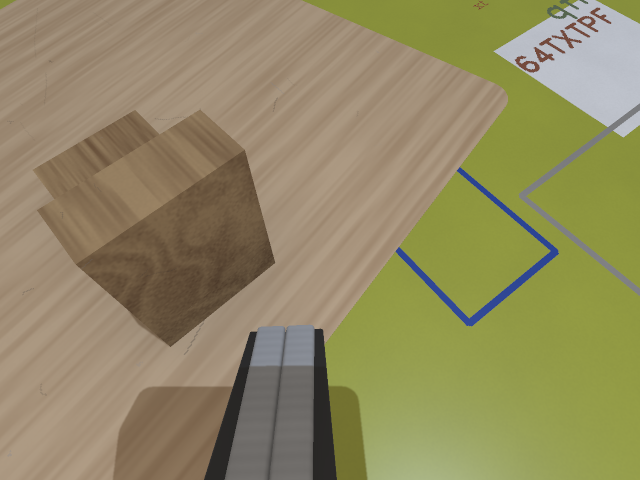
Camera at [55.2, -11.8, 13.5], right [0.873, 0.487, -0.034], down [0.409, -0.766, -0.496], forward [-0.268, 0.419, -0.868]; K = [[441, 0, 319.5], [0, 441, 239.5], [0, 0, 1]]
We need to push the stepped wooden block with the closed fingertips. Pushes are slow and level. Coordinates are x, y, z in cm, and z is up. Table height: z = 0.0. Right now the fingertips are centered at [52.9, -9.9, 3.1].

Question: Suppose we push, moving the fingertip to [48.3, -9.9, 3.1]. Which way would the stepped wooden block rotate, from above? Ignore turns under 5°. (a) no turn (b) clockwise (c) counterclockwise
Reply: b

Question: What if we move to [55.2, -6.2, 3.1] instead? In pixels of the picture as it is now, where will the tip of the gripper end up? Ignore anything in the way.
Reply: [437, 274]

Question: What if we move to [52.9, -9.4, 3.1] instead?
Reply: [299, 340]
